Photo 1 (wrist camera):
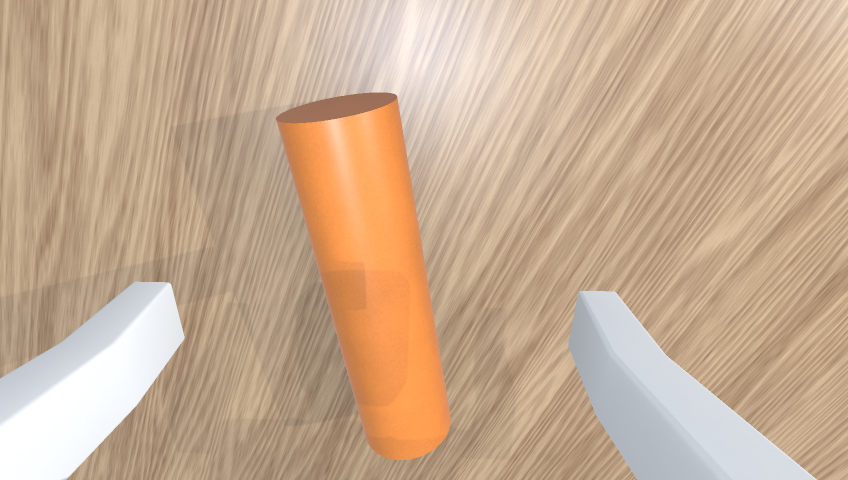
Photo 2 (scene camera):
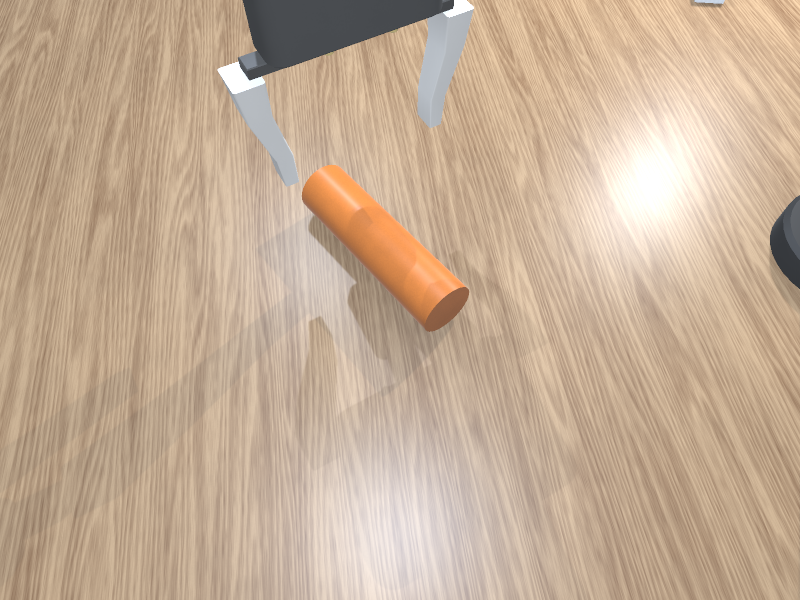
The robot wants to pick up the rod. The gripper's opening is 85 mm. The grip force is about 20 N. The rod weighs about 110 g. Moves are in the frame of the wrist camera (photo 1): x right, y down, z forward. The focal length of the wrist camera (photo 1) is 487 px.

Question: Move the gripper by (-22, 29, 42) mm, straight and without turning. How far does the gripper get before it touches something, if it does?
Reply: All the way

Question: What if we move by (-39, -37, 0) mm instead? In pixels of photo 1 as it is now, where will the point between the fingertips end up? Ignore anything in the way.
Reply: (194, 143)

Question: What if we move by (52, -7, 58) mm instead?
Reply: (548, 268)

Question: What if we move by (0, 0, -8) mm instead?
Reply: (371, 322)

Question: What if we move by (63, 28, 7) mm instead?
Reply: (654, 431)
